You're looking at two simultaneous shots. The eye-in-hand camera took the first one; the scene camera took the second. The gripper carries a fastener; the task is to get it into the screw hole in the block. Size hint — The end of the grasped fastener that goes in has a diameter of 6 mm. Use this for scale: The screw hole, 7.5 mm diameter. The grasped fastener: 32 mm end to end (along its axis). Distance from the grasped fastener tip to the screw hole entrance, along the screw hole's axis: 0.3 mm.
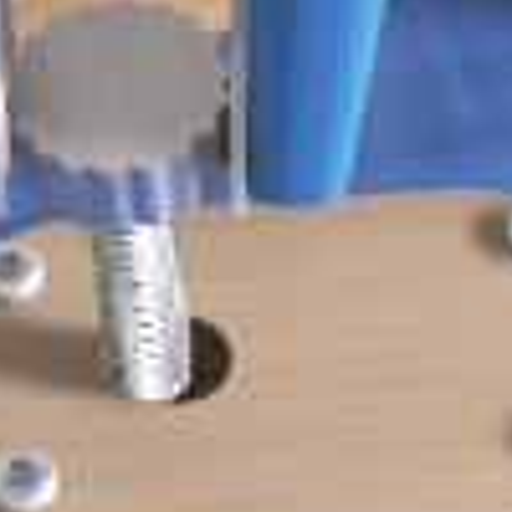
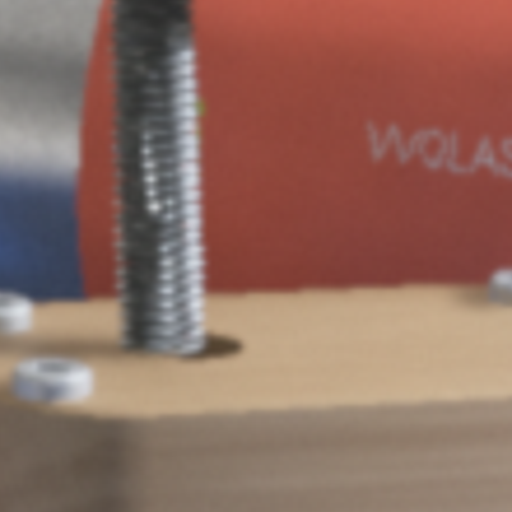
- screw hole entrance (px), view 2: x=189, y=345
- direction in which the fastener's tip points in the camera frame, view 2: [0.02, 0.97, 0.23]
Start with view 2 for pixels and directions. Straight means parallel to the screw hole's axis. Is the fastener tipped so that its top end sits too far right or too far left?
left
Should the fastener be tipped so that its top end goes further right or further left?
right
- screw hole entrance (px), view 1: x=179, y=358
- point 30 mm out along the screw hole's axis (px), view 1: x=175, y=96
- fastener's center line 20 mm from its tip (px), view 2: x=152, y=58
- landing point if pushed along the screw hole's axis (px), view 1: x=149, y=372
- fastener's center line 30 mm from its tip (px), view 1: x=119, y=102
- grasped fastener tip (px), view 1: x=149, y=370
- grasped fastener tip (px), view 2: x=161, y=346
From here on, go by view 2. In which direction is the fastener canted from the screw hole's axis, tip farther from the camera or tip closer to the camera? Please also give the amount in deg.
0°
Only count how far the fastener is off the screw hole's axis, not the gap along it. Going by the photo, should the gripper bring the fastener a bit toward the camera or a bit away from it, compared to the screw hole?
A bit away from the camera, 1 mm.
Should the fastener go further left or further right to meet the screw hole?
right
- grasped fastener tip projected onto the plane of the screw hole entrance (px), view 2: x=161, y=350
